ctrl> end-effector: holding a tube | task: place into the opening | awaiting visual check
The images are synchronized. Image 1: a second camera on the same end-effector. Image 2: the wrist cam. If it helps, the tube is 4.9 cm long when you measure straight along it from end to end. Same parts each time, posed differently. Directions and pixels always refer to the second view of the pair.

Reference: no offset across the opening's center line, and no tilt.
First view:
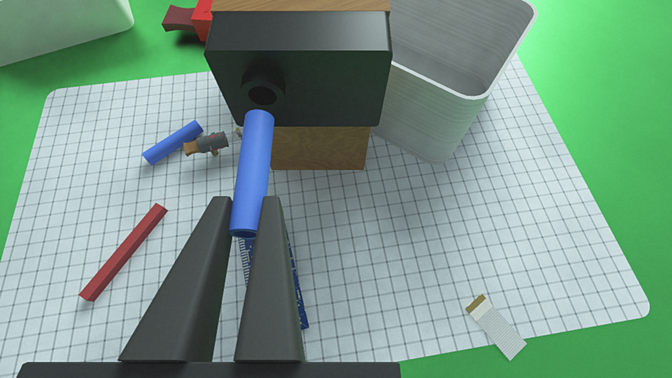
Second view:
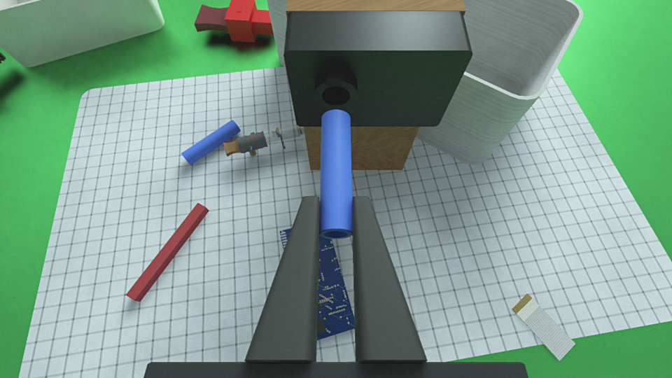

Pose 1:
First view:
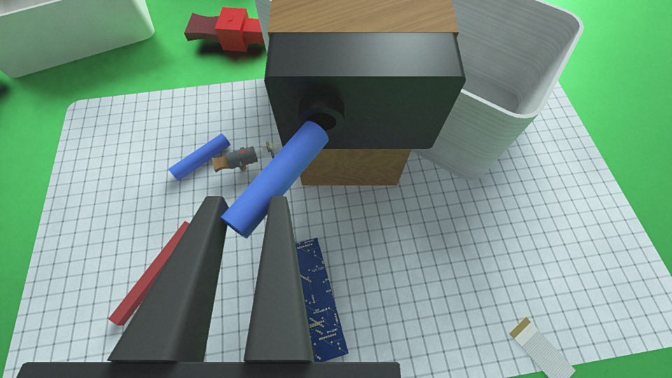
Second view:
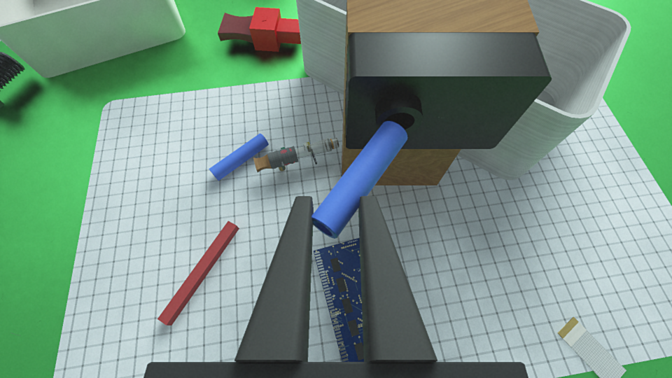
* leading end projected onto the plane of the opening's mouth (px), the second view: (393, 125)
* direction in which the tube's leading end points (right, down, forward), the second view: [0.57, -0.75, 0.34]

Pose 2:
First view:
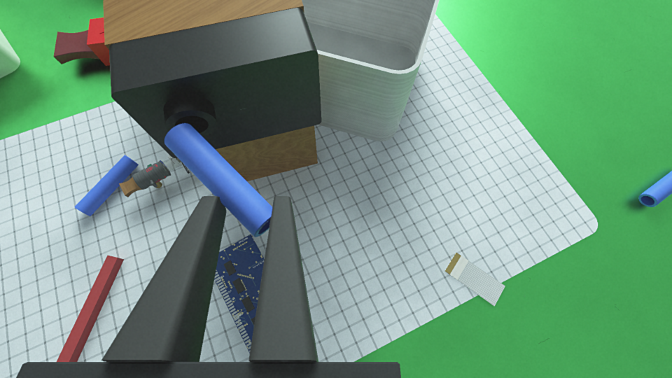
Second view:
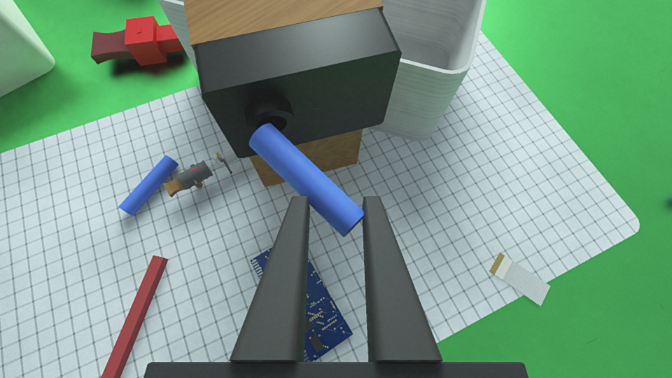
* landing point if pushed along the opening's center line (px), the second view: (258, 125)
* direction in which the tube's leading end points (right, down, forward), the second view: [-0.72, -0.68, 0.15]

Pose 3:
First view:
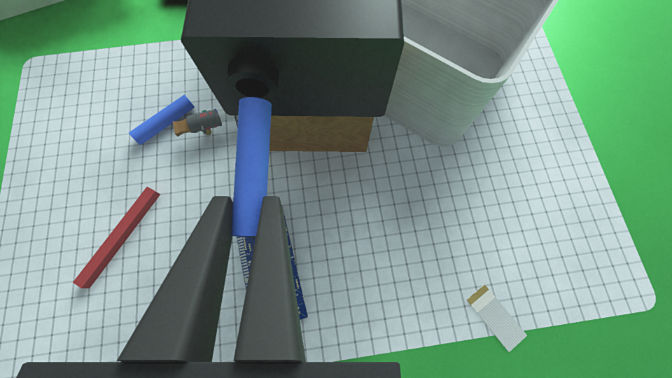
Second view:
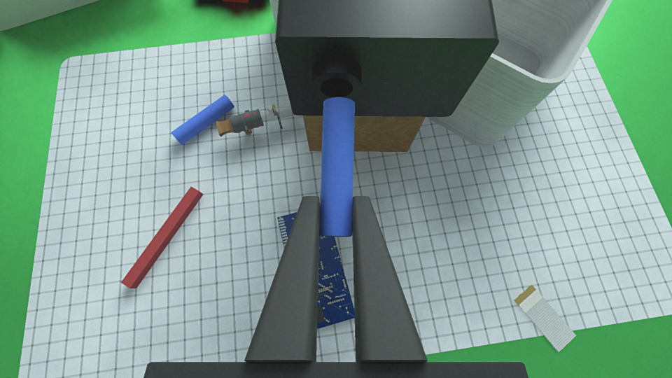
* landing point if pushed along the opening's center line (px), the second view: (339, 92)
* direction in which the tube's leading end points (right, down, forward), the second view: [0.03, -0.99, 0.10]

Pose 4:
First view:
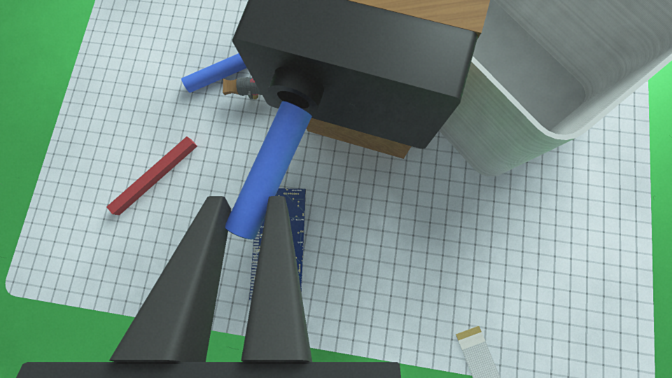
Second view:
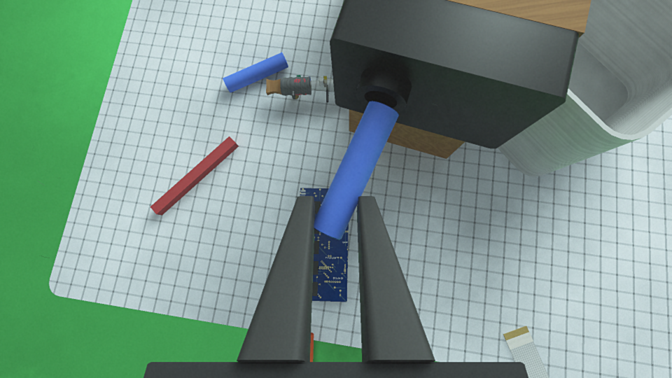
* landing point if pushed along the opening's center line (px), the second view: (385, 103)
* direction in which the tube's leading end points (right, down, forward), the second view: [0.42, -0.91, -0.01]

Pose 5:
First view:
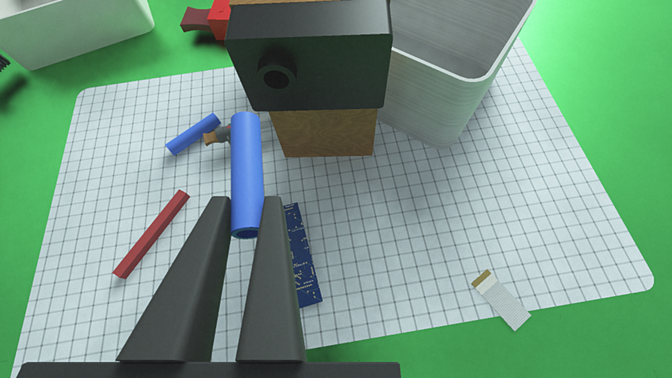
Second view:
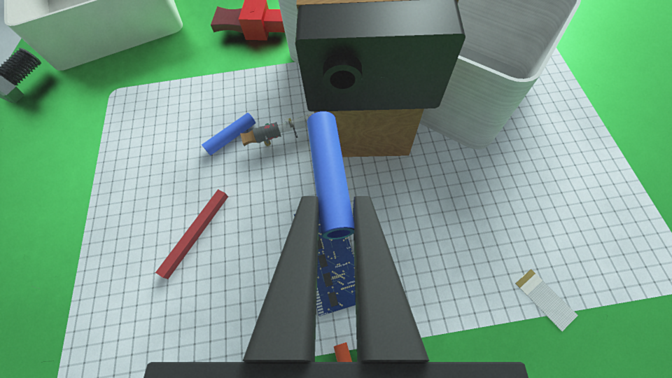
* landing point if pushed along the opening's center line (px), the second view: (322, 67)
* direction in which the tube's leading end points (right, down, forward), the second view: [-0.14, -0.89, 0.44]
